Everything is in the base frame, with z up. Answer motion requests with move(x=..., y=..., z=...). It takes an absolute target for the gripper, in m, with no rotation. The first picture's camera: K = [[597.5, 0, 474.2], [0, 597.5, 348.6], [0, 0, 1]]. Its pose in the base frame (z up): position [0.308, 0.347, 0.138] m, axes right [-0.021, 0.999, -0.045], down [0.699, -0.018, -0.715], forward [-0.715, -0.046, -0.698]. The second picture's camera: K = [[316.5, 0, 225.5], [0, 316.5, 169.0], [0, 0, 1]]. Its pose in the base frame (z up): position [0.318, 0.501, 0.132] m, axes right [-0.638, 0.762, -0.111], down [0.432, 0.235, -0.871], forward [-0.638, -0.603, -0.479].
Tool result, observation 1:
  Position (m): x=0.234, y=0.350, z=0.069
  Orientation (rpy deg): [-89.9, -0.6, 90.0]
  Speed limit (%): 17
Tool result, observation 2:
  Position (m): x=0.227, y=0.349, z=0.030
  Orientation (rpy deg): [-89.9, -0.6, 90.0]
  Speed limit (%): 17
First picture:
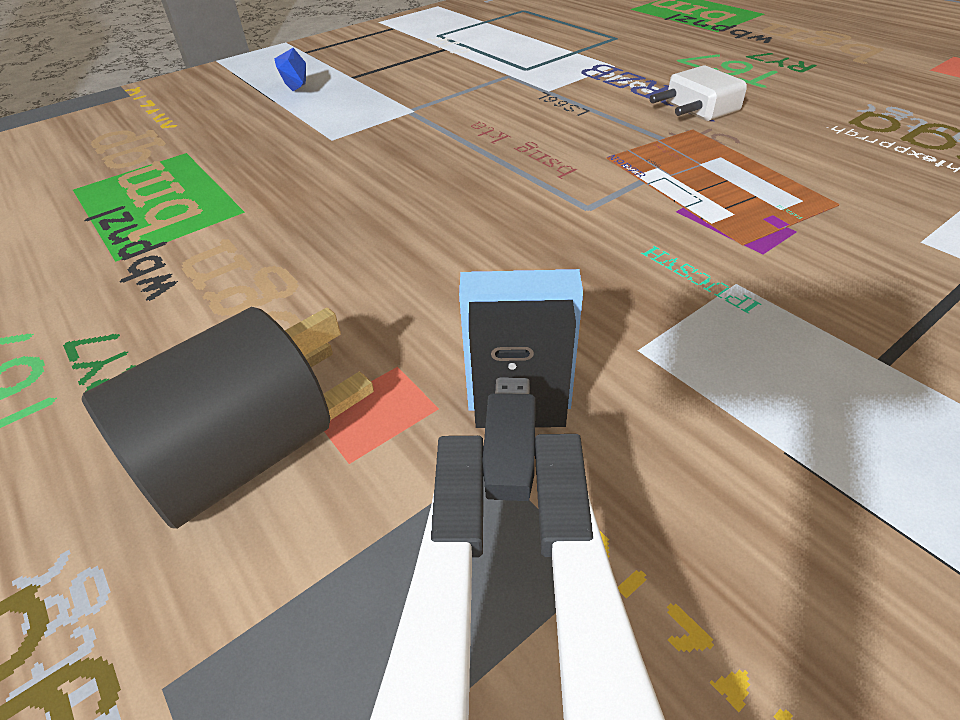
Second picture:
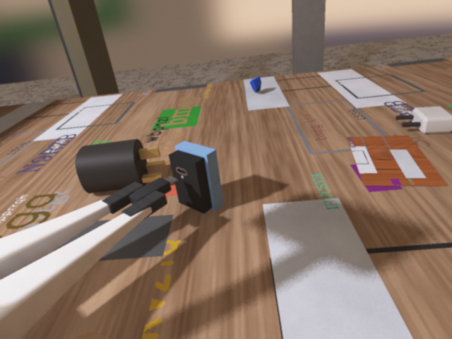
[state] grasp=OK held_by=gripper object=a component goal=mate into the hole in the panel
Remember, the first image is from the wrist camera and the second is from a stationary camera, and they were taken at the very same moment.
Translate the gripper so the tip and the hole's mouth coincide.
move(x=0.220, y=0.349, z=0.032)
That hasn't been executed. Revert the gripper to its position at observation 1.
move(x=0.234, y=0.350, z=0.069)
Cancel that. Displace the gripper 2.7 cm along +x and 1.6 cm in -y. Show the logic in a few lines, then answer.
Now at x=0.227, y=0.349, z=0.030
Move by x=0.027, y=-0.016, z=0.000
x: 0.227 + 0.027 = 0.254
y: 0.349 - 0.016 = 0.333
z: 0.030 + 0.000 = 0.030
Answer: move(x=0.254, y=0.333, z=0.030)
